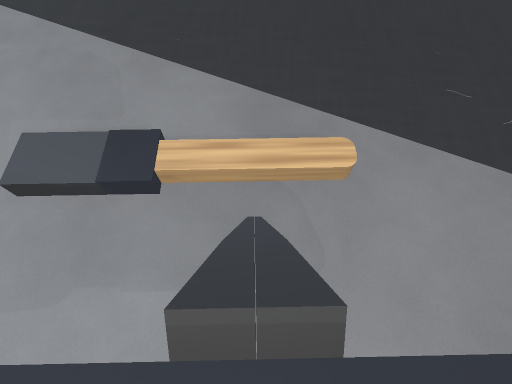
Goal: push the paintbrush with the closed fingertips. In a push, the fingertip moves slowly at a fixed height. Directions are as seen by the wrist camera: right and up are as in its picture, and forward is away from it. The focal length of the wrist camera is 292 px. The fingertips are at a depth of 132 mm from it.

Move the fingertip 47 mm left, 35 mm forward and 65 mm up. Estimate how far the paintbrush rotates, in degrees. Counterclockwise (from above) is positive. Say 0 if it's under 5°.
38
